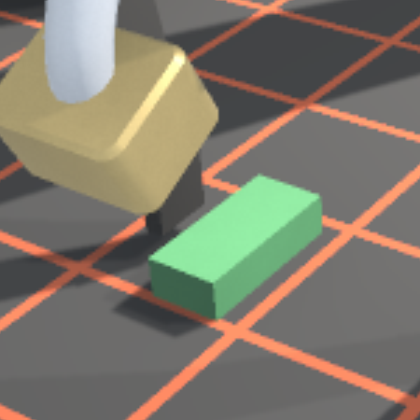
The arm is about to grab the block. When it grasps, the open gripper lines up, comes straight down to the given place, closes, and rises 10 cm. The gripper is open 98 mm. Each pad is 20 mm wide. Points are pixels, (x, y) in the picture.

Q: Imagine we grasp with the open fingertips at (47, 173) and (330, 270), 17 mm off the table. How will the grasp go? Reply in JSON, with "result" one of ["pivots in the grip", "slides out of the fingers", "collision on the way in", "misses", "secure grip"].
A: {"result": "misses"}
